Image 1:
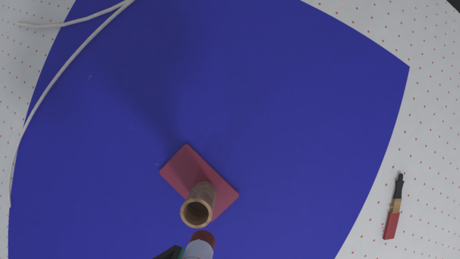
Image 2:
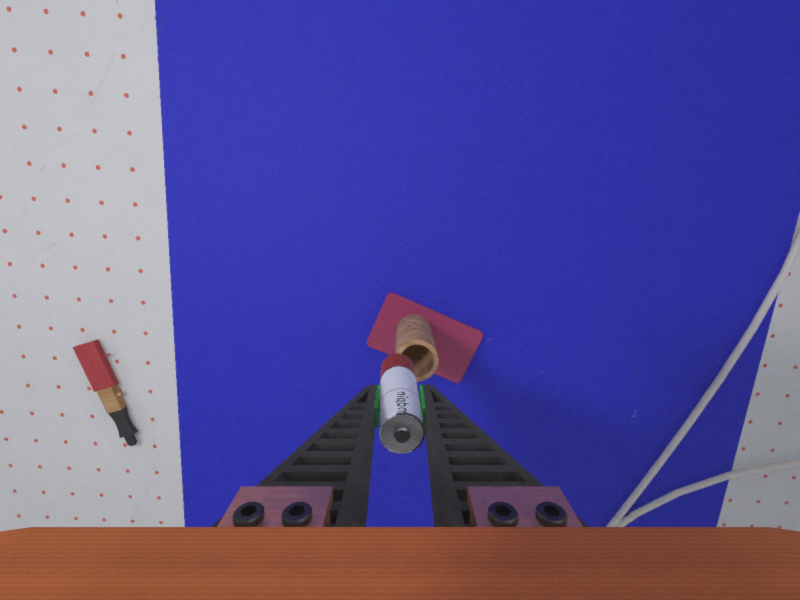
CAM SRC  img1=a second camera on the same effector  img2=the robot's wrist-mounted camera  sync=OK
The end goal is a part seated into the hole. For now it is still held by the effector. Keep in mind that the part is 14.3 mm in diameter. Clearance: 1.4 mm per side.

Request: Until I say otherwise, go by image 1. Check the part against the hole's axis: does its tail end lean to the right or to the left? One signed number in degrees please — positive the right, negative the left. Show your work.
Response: Tip at x=203, y=240
20 mm back along its center line: x=197, y=256
If it were straight, that would be at x=198, y=258
The difference has a component of 1.4 px to the left
At about 2.01 px/mm, that's 1.4 / 2.01 = 0.7 mm
Its tail end leans asin(0.7 / 20) = 2° that way, so its tip points to the right
So: -2

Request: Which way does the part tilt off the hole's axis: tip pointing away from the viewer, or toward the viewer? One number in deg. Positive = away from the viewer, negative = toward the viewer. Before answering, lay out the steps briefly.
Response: Tip at x=203, y=240
20 mm back along its center line: x=197, y=256
If it were straight, that would be at x=198, y=258
The difference has a component of 0.9 px toward the viewer
At about 1.63 px/mm, that's 0.9 / 1.63 = 0.6 mm
Its tail end leans asin(0.6 / 20) = 2° that way, so its tip points away from the viewer
So: 2

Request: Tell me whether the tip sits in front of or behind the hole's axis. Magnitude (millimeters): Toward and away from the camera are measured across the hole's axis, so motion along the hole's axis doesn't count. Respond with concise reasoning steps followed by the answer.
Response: Image 1: tip at x=203, y=240, hole at x=196, y=213
Image 2: tip at x=397, y=368, hole at x=416, y=360
Let g be the gap along the axis, d the offset away from image 1's camera, and s the offset to the right in image 1
s ≈ 9.2 mm
In image 1 it looks 13.5 mm out along the axis: 0.37 g + 0.93 d - 0.07 s = 13.5
In image 2 it looks 2.4 mm out along the axis: 0.35 g - 0.93 d - 0.06 s = 2.4
Solving: g = 23.7 mm, d = 5.8 mm
So: behind, 5.8 mm
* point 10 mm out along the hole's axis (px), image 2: x=417, y=368
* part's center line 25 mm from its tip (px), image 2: x=399, y=395
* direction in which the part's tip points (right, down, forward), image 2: [-0.04, -0.23, 0.97]
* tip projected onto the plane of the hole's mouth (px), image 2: x=397, y=350
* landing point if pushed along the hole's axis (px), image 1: x=206, y=225

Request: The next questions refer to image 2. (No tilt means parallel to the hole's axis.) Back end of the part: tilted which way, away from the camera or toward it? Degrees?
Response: Away from the camera, 2°

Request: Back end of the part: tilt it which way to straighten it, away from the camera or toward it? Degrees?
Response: Toward the camera, 2°
